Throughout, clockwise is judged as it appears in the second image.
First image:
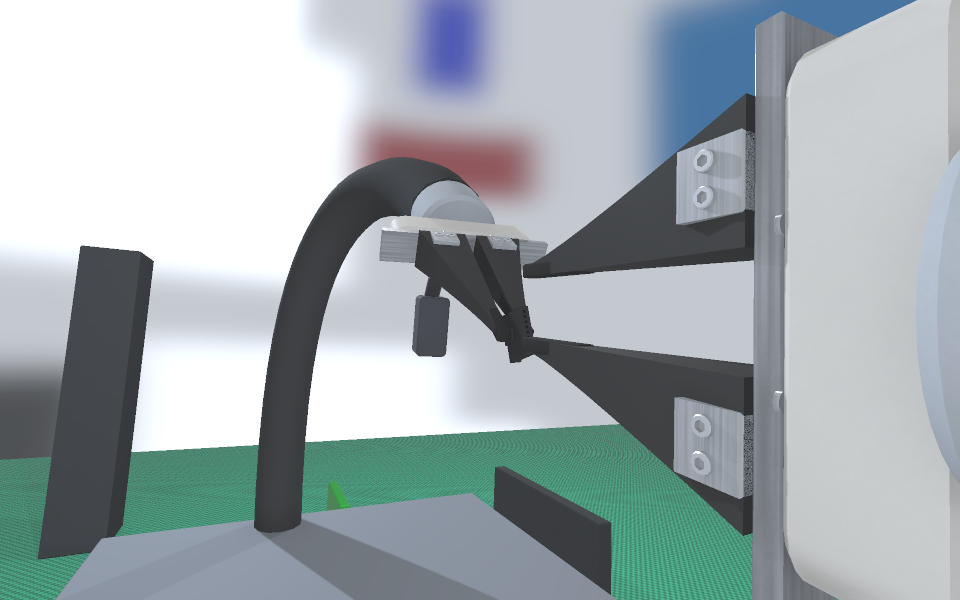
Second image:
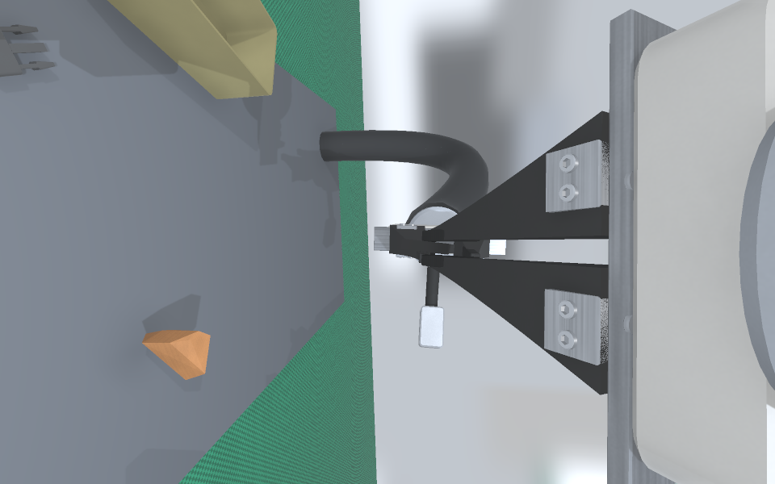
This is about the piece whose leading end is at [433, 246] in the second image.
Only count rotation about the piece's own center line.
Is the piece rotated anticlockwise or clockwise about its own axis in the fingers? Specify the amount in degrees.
clockwise, 5°

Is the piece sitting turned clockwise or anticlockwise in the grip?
clockwise
